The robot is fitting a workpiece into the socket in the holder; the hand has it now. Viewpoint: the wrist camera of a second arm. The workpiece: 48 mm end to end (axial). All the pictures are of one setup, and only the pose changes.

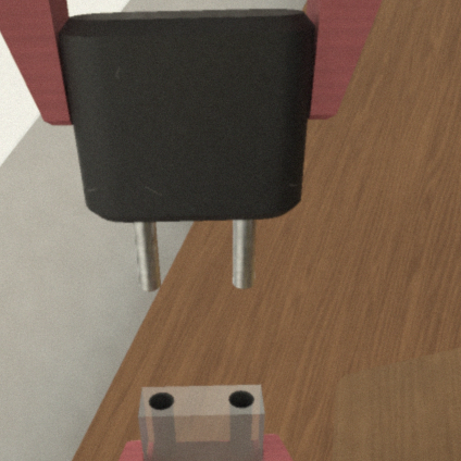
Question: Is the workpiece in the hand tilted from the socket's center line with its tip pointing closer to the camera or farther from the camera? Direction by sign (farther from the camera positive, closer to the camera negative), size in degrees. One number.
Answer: 0

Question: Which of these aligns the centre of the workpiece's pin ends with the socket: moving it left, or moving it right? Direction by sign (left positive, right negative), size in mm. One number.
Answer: 0.0

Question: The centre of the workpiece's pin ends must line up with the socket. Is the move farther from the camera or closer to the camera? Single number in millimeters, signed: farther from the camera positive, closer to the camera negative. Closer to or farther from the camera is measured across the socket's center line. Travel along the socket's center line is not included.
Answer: 0.0

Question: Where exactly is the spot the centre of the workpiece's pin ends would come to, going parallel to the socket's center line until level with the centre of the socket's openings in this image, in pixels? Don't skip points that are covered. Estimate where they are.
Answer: (201, 400)

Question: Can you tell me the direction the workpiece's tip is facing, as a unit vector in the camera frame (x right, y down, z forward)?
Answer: [0.02, 0.82, 0.57]

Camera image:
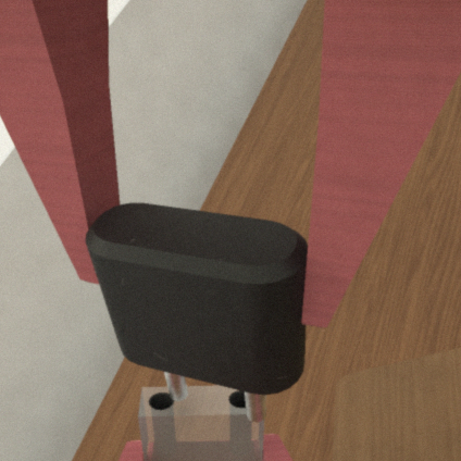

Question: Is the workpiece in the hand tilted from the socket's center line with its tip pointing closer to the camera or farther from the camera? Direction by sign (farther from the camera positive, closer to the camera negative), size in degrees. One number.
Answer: 10

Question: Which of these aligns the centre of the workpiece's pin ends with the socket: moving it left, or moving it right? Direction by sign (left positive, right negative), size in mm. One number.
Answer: 3.6

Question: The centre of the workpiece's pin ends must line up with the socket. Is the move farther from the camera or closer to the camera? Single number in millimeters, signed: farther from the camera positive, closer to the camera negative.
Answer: 4.1

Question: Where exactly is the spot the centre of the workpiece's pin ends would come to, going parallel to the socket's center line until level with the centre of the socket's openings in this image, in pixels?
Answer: (217, 411)

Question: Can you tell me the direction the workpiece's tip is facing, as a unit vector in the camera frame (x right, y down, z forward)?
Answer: [0.10, 0.70, 0.71]

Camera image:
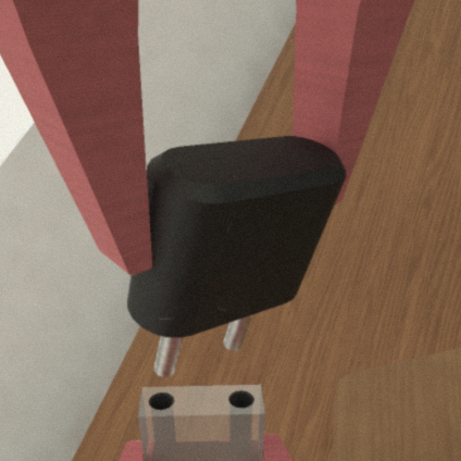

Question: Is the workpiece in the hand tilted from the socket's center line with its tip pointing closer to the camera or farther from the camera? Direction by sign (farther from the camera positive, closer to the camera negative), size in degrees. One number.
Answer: 8

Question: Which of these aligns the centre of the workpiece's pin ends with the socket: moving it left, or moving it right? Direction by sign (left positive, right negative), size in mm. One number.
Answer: -0.1

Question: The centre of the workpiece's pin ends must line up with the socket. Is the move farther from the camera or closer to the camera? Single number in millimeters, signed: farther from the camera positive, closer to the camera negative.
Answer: 0.1

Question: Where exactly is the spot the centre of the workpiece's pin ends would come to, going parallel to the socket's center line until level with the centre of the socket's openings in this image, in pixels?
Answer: (201, 400)

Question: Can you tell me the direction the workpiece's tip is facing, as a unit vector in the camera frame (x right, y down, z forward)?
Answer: [-0.21, 0.73, 0.65]

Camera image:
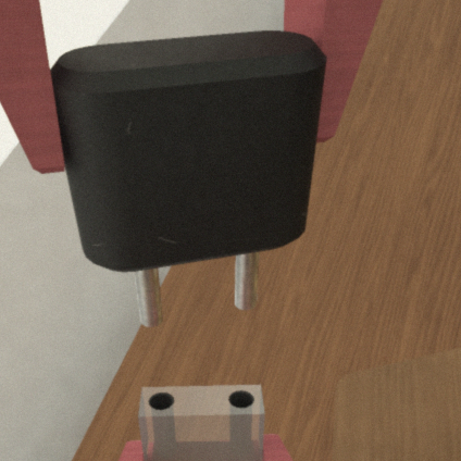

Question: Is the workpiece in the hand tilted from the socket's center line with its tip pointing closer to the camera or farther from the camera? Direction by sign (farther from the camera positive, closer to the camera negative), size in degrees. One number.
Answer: 8

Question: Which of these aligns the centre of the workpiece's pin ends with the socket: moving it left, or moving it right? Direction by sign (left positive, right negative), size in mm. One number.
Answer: 0.3

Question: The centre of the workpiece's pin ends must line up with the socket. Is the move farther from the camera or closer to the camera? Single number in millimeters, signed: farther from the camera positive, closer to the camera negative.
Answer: 5.7

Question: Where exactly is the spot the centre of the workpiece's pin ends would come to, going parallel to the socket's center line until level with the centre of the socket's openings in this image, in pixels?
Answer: (203, 417)

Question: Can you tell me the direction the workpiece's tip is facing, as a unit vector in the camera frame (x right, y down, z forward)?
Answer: [0.01, 0.74, 0.68]

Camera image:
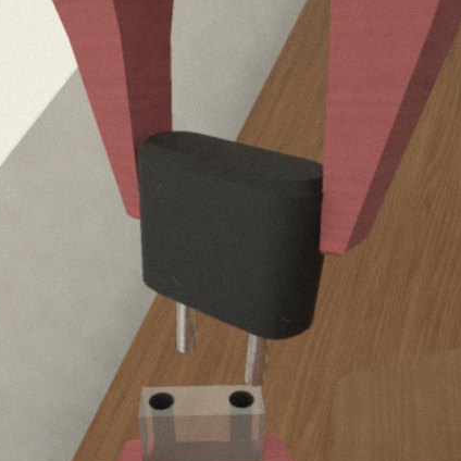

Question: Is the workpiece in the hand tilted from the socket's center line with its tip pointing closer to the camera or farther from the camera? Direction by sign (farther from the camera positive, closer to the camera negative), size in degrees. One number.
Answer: 0

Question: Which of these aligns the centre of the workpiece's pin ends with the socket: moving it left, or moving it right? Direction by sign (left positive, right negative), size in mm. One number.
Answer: 4.4

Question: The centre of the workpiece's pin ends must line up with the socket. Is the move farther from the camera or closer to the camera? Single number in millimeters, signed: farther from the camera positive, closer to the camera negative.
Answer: -0.8

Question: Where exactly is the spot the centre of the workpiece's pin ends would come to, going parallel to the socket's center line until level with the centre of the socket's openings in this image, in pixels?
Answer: (219, 397)

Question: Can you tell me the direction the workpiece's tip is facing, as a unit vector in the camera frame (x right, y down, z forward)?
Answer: [-0.04, 0.82, 0.57]

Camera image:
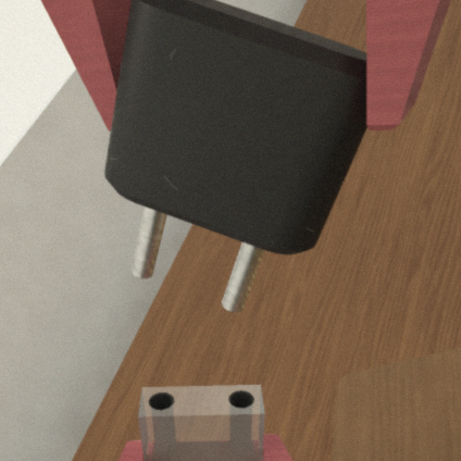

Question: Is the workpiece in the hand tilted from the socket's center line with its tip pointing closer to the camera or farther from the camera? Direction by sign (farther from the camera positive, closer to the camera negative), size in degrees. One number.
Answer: 3

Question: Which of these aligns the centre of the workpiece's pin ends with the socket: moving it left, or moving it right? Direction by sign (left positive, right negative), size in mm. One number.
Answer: -2.2

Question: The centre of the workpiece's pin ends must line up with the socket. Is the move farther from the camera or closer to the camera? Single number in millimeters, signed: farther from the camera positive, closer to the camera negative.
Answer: 3.6

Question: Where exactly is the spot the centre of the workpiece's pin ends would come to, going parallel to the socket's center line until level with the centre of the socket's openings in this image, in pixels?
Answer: (192, 411)

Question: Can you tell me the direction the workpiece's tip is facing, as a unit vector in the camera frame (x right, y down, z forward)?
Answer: [-0.26, 0.77, 0.58]

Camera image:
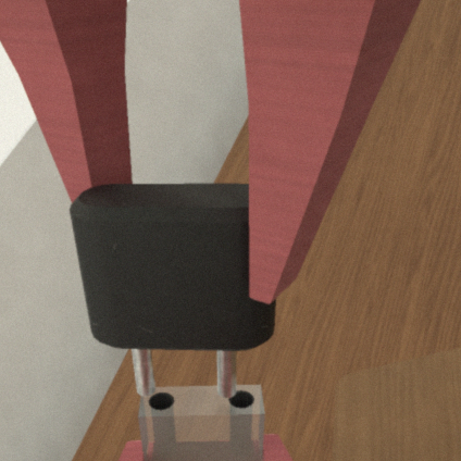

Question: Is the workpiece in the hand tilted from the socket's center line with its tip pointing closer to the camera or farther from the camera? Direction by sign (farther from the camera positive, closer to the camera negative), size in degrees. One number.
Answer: -1

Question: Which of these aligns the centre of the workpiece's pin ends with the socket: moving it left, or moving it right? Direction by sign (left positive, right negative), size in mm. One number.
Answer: -3.4

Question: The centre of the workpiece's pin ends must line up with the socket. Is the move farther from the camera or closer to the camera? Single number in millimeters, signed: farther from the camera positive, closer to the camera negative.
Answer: -0.2

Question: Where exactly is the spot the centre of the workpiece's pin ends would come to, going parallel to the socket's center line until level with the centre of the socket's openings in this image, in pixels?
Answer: (187, 400)

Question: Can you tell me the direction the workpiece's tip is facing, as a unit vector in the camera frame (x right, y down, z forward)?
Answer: [0.02, 0.83, 0.56]

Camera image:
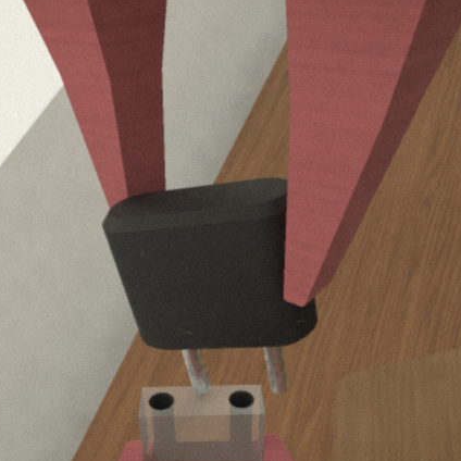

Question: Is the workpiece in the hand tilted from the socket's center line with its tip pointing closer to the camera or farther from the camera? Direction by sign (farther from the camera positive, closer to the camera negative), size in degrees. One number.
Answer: -1

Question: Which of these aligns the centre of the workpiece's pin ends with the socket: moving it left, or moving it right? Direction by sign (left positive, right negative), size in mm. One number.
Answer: 9.4

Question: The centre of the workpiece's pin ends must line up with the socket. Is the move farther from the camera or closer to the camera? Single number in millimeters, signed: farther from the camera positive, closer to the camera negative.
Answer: -1.4

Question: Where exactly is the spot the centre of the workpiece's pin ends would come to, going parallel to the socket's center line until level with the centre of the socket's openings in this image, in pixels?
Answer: (240, 396)

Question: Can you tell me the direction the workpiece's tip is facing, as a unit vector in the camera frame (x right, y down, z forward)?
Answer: [0.21, 0.81, 0.55]
